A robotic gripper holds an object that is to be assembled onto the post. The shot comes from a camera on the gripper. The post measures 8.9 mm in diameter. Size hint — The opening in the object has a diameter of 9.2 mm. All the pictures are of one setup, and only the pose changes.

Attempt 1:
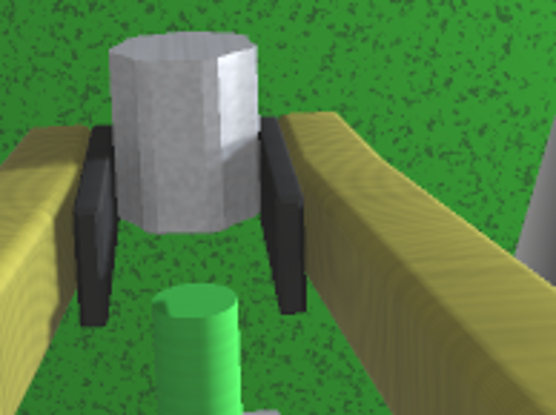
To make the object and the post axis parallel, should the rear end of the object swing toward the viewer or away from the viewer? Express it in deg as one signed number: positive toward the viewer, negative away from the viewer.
0

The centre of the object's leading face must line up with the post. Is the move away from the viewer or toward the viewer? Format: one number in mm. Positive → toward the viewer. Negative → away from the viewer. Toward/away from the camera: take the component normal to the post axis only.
0

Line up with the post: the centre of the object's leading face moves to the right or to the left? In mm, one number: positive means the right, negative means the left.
0

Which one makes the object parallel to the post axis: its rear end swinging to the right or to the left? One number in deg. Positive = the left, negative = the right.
0
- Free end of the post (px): (194, 299)
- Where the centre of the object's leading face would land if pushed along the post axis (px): (194, 299)
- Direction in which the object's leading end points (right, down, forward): [0.03, 0.98, 0.17]

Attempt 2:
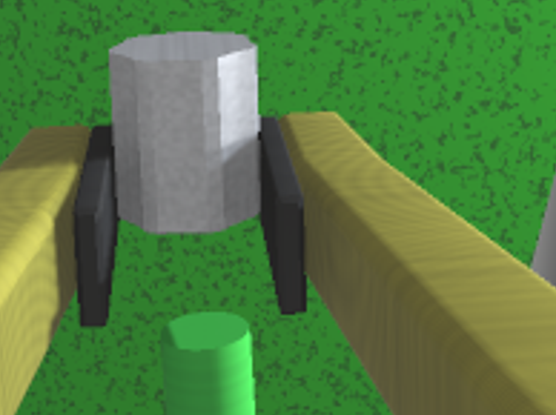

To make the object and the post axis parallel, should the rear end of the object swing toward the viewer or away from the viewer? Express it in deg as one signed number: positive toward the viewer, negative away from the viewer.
-1

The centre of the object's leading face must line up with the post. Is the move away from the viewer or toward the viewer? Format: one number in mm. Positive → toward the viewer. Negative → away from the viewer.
6

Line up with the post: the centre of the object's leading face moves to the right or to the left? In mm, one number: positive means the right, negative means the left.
1

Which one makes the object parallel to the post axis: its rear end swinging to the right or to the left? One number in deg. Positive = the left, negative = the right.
1
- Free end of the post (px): (204, 330)
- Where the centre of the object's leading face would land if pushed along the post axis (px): (197, 305)
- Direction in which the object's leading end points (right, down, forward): [0.03, 0.98, 0.17]

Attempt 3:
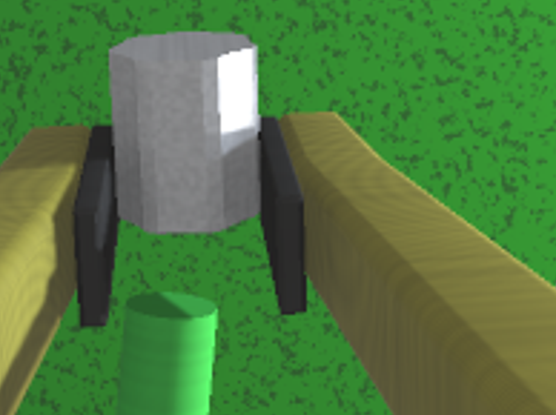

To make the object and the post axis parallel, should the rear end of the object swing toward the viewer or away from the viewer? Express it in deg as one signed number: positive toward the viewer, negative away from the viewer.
-8

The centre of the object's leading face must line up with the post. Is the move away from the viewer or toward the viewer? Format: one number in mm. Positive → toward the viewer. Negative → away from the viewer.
8

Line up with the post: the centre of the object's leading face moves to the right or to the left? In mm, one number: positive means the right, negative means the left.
-1

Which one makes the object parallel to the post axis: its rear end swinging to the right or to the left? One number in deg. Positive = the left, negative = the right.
-7
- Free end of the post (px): (171, 305)
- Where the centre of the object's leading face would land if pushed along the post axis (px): (184, 285)
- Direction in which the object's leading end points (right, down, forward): [0.03, 0.98, 0.17]
